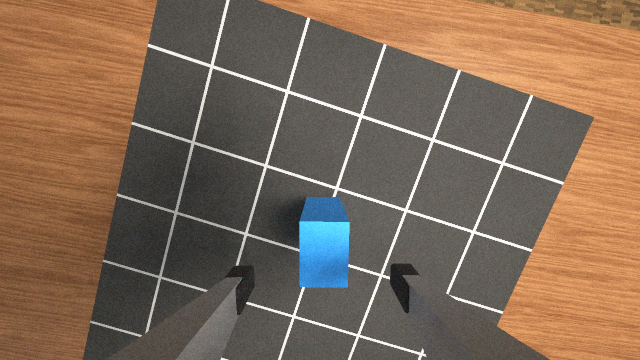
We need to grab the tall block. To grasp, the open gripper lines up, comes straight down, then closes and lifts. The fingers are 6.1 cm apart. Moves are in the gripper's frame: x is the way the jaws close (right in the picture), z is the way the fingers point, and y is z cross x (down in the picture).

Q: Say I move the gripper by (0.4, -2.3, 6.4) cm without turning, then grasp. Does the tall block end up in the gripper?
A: Yes.
